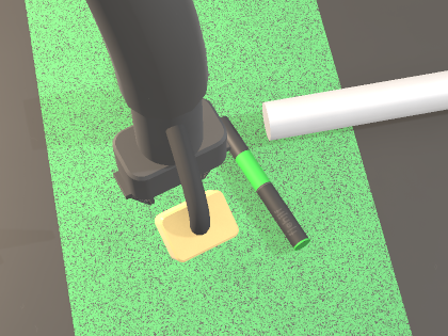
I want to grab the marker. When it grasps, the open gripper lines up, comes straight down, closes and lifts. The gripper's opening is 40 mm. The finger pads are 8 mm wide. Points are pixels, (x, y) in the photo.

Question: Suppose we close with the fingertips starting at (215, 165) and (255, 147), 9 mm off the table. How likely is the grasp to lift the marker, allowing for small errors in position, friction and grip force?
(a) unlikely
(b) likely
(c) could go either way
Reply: c
